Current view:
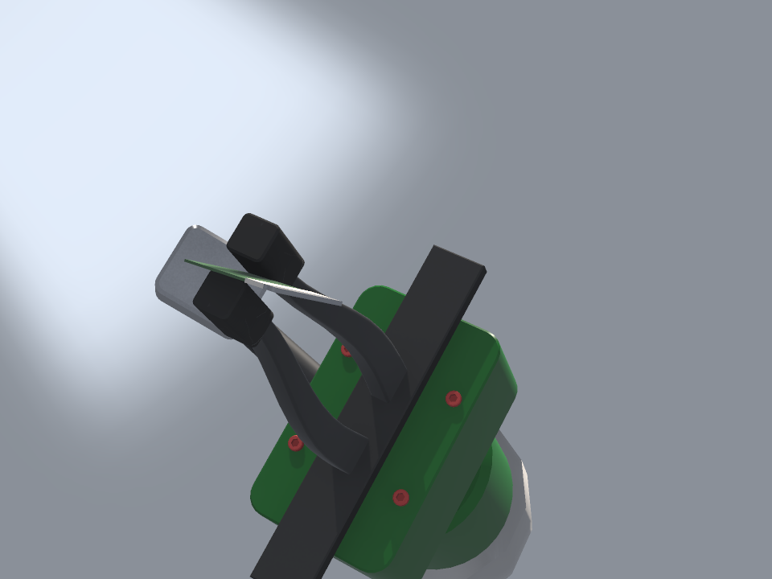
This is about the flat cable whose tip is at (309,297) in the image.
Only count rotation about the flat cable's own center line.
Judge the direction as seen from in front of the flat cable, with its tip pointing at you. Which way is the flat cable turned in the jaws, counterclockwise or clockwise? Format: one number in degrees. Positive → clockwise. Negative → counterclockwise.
-21
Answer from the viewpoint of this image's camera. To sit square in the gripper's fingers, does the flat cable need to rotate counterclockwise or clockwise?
Clockwise
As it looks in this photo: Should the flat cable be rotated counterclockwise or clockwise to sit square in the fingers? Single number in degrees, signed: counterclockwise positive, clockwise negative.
-21
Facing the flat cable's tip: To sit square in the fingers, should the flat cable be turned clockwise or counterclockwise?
Clockwise
